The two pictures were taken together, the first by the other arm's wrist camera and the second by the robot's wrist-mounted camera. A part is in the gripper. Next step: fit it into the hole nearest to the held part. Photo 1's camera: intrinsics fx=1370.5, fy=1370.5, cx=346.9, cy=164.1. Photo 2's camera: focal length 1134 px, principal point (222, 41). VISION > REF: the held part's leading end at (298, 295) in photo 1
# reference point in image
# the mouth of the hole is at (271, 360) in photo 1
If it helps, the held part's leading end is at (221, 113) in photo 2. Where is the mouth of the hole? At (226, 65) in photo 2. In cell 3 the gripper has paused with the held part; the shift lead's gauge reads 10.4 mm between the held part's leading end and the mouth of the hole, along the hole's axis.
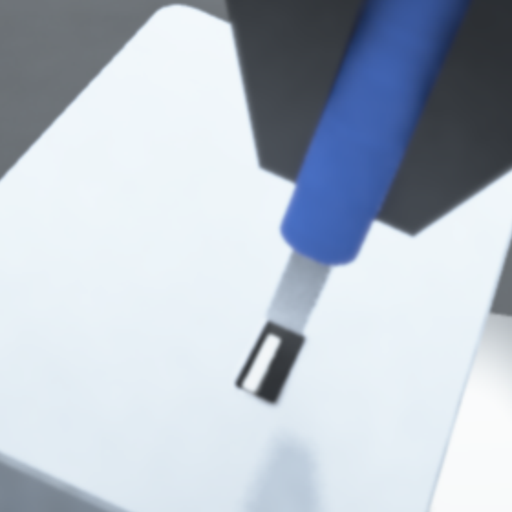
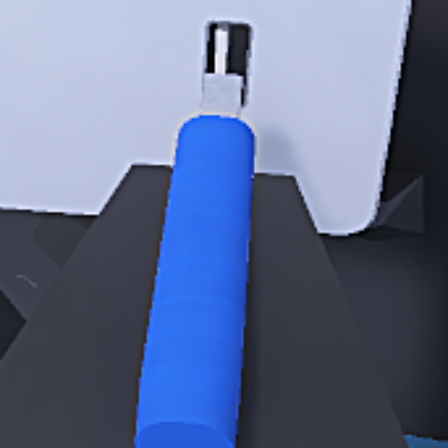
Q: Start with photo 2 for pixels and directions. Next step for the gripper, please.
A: It's lined up and straight, so guide it straight in.
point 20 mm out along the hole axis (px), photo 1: (325, 231)
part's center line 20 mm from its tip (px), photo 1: (357, 155)
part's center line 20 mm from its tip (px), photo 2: (209, 225)
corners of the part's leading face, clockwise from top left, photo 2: (205, 71), (242, 74), (237, 152), (201, 150)
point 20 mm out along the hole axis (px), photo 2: (216, 163)
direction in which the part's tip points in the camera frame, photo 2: [0.06, -0.55, 0.83]
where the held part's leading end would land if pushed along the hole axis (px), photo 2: (226, 65)
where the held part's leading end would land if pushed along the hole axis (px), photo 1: (271, 360)
